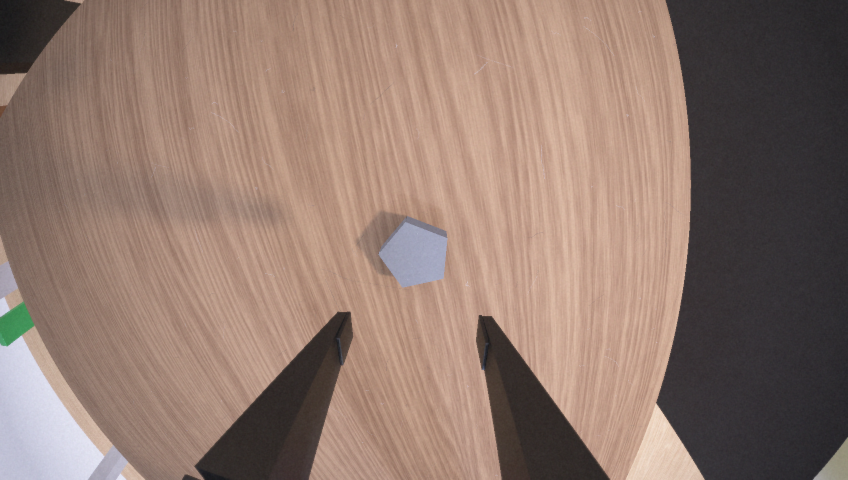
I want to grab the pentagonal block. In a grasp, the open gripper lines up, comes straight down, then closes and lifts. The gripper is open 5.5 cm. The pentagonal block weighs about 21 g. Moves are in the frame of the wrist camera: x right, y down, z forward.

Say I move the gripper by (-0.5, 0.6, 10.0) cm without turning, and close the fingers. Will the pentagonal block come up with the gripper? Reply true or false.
false

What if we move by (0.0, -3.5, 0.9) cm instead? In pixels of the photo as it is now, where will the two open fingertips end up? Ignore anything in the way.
(354, 245) and (475, 248)

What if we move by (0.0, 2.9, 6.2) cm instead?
(374, 343) and (460, 346)
